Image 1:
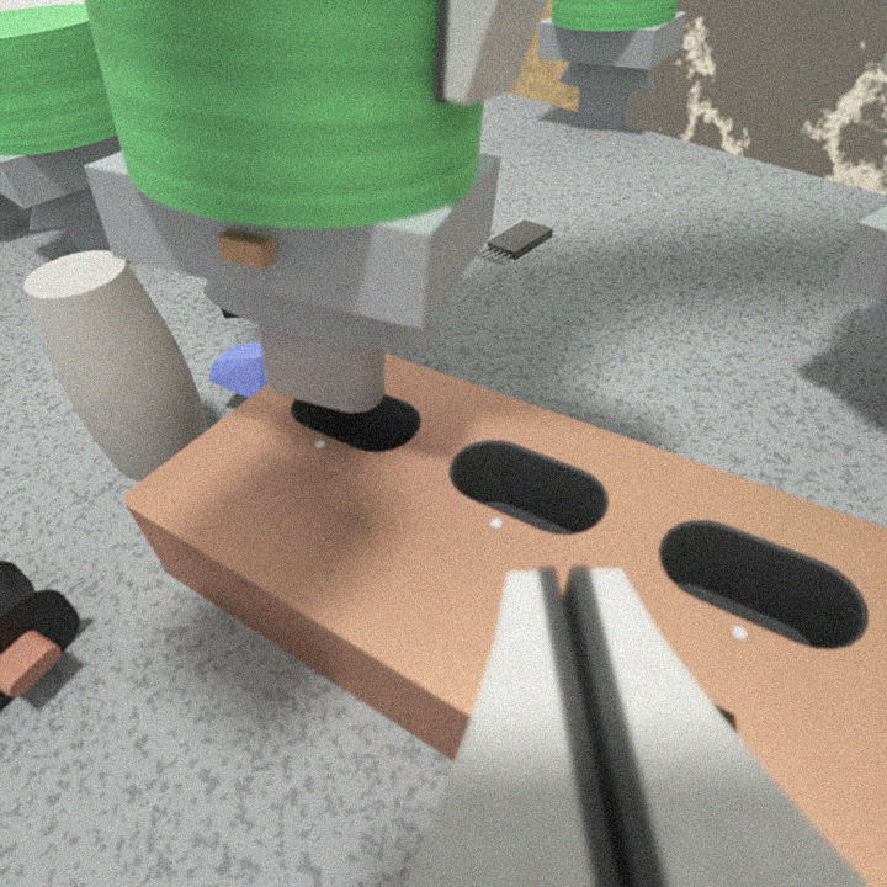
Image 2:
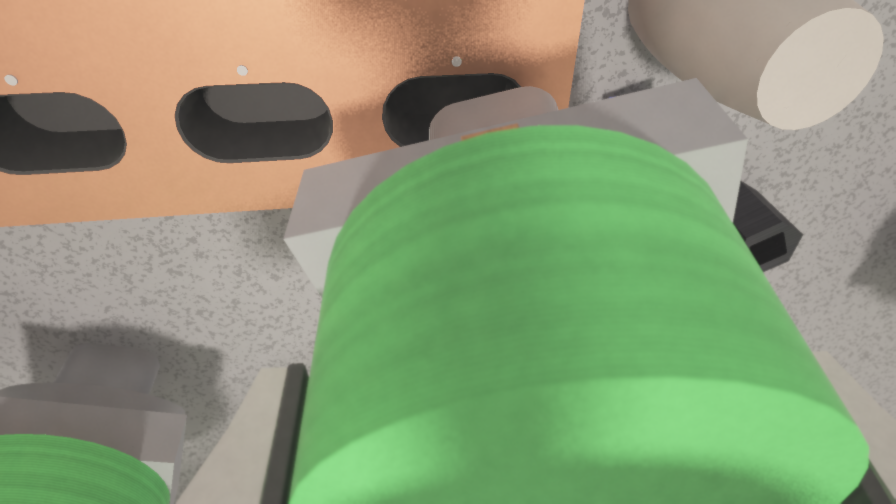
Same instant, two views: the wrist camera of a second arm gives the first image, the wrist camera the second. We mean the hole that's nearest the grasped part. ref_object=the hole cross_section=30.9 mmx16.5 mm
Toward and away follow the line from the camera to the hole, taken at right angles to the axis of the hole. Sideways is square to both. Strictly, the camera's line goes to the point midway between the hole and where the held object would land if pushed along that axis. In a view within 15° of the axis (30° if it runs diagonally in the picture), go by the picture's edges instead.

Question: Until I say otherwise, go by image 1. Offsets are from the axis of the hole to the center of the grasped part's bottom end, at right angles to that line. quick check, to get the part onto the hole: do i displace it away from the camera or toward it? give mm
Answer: toward the camera, 5 mm
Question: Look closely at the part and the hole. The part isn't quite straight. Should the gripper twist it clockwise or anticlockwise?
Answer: clockwise
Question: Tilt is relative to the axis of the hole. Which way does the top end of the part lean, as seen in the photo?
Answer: Right
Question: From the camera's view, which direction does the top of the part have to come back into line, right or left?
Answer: Left
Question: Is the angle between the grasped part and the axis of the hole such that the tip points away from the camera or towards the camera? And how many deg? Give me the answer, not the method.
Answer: 1° towards
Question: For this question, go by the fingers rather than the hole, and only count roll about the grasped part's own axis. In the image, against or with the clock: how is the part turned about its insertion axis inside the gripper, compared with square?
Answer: against the clock
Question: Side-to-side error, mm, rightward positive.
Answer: -5 mm
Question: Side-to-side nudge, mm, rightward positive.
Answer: 5 mm
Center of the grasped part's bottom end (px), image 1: (325, 387)
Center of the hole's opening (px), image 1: (354, 413)
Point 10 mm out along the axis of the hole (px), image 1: (347, 377)
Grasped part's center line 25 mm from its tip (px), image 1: (318, 283)
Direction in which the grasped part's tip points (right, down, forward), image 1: [-0.06, 0.76, 0.65]
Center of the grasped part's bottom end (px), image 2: (492, 120)
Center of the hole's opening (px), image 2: (455, 114)
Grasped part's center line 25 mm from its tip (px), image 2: (505, 195)
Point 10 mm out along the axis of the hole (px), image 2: (462, 135)
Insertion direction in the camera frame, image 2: [-0.12, -0.63, 0.77]
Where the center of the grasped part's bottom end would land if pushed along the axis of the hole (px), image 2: (488, 111)
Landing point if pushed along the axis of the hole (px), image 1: (329, 404)
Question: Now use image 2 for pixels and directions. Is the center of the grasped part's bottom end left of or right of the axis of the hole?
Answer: Right
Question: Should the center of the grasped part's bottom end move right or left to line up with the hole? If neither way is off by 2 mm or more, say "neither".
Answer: Left
